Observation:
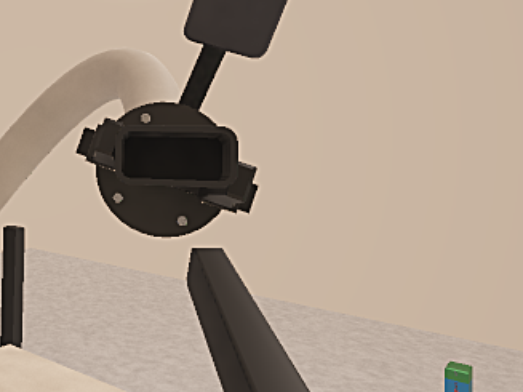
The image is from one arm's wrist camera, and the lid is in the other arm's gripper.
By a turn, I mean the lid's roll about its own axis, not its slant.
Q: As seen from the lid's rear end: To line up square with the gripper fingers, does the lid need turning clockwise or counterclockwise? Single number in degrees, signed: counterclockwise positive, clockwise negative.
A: +18
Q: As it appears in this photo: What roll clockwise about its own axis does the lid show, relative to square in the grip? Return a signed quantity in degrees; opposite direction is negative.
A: -18
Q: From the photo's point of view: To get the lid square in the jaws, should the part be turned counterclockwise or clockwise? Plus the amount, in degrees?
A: clockwise, 18 deg
